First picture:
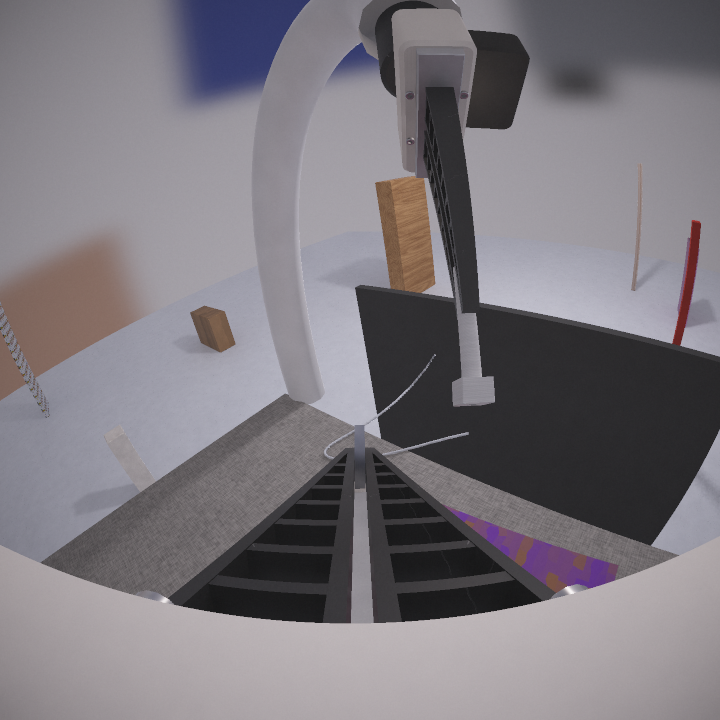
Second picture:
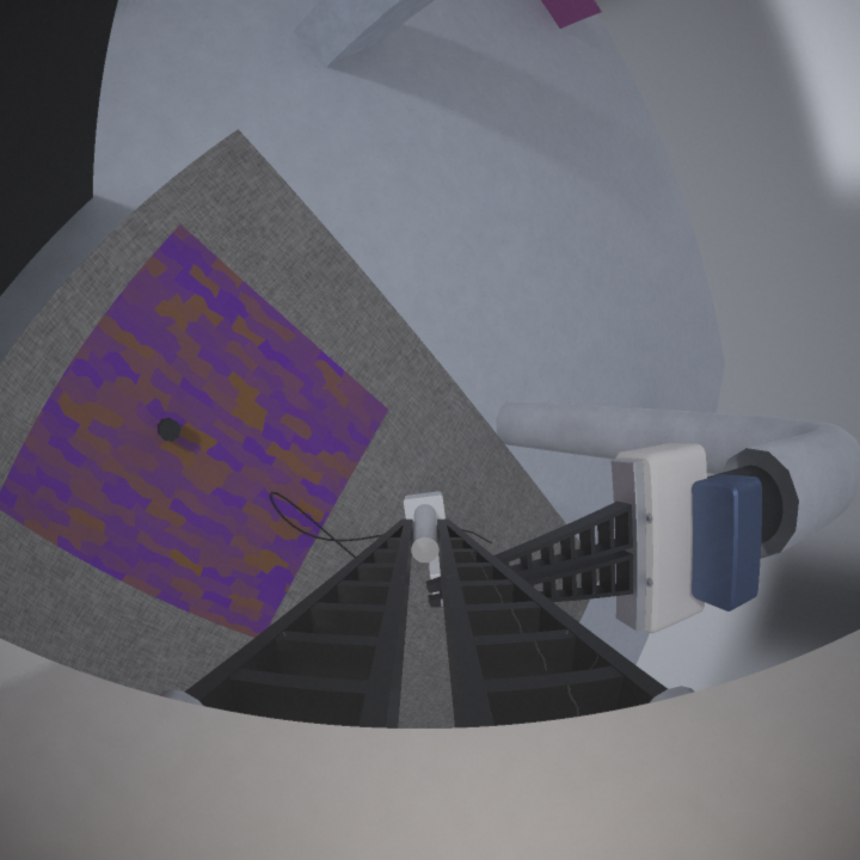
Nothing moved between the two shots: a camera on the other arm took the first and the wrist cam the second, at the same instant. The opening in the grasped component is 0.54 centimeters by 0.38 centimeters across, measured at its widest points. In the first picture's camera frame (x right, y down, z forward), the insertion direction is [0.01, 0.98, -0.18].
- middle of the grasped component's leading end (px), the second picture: (425, 509)
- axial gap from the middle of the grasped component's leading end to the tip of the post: 6.2 mm
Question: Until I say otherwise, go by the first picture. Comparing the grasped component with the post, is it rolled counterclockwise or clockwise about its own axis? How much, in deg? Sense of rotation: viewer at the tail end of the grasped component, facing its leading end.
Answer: counterclockwise, 1°
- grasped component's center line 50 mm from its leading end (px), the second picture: (425, 545)
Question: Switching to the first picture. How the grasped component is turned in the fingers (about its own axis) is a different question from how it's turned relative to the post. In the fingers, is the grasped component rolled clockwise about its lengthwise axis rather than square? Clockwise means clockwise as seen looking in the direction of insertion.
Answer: no
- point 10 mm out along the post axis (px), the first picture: (359, 396)
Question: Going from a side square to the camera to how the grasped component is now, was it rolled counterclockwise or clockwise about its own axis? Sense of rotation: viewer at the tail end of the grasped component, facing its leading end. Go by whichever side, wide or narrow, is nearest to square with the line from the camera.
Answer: counterclockwise
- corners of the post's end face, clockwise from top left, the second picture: (440, 599), (452, 597), (453, 605), (441, 606)
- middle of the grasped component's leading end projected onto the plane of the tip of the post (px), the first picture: (474, 421)
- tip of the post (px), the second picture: (447, 602)
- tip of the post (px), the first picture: (359, 424)
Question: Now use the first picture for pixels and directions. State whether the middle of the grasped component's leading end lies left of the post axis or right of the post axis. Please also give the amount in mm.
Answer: right, 41.0 mm
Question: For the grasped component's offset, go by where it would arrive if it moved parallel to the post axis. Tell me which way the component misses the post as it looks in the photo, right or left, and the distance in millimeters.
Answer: Right, 41.0 millimeters
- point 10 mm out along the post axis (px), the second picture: (448, 612)
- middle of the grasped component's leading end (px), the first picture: (473, 404)
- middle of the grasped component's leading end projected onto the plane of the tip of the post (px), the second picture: (424, 506)
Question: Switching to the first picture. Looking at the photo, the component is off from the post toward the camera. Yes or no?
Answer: No
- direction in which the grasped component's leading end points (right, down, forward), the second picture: [-0.01, -0.02, 1.00]
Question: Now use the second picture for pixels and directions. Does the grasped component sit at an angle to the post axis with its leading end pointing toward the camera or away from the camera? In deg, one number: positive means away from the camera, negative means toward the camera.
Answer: 0
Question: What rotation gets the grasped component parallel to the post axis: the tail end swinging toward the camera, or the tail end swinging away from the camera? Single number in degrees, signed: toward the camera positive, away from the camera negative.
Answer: 0
